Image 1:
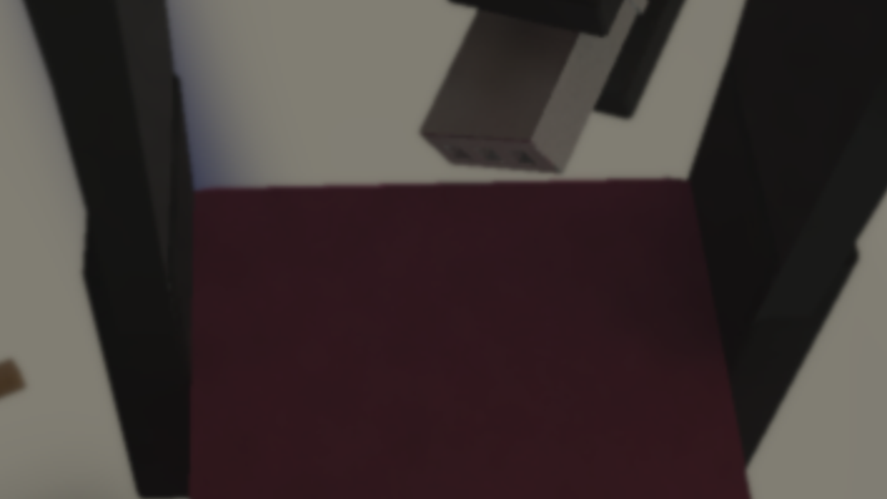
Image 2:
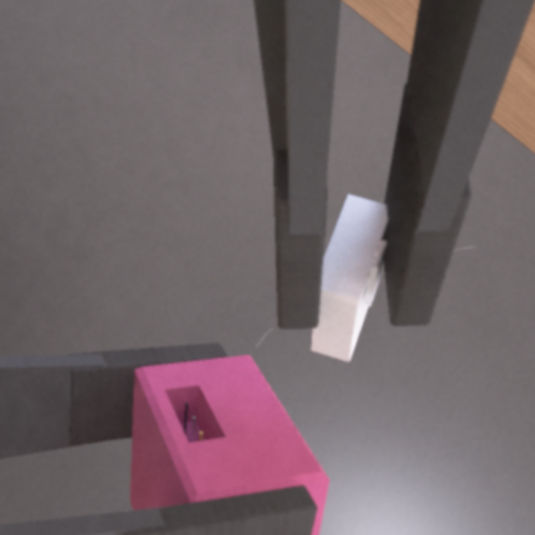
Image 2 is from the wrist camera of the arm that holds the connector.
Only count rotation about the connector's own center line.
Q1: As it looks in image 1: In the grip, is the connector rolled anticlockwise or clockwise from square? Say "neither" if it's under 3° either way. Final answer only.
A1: Anticlockwise
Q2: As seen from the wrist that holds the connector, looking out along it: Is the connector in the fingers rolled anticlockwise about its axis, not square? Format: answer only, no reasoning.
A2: No
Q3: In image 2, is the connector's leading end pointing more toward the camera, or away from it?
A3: Away
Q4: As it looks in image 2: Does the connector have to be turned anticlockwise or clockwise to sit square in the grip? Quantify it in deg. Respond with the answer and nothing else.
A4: 21° anticlockwise
